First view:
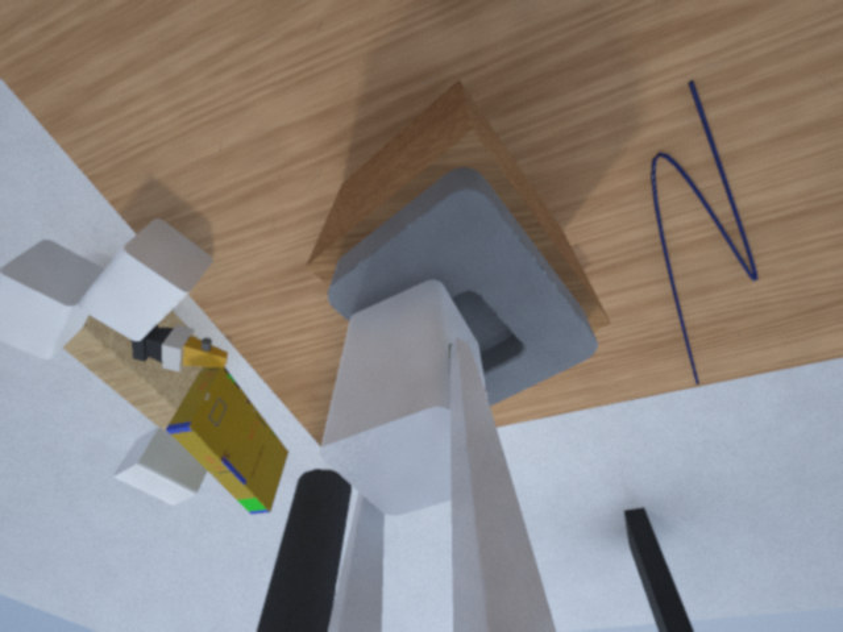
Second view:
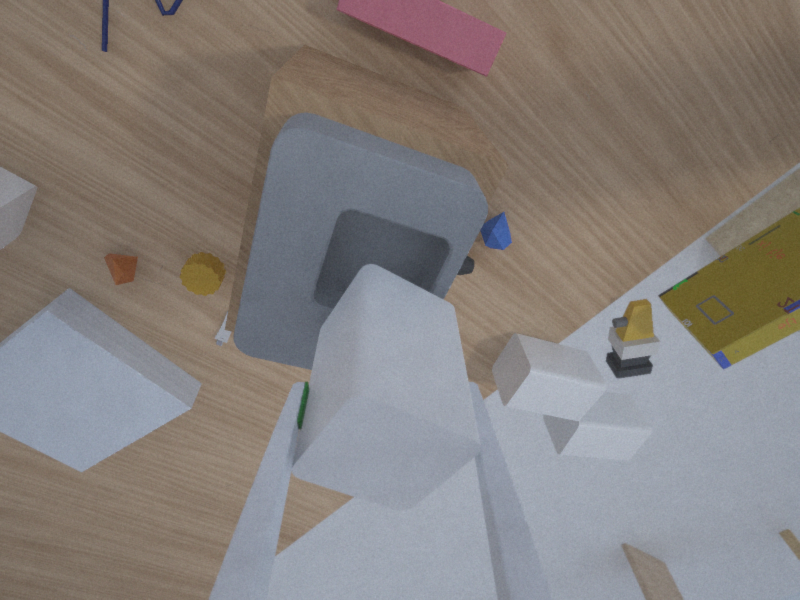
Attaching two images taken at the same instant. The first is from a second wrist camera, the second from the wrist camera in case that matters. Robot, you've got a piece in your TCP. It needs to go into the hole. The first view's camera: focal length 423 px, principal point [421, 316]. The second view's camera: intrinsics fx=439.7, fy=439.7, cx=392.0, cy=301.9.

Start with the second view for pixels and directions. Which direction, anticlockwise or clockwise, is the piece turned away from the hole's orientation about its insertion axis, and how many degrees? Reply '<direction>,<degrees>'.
clockwise,12
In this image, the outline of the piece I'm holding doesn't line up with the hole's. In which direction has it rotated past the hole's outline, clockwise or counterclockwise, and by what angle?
Clockwise, 12°.
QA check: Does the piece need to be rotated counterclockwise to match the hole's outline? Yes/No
Yes
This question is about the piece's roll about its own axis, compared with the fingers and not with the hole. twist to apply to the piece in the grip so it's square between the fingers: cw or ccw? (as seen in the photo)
ccw
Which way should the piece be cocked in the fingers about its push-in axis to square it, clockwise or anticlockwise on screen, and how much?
anticlockwise, 32°
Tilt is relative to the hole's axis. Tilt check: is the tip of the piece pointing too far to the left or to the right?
right
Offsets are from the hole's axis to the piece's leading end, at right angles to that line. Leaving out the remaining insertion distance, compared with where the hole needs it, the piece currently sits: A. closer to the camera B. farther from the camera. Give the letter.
B
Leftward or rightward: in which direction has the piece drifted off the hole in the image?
Rightward
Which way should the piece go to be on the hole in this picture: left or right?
left
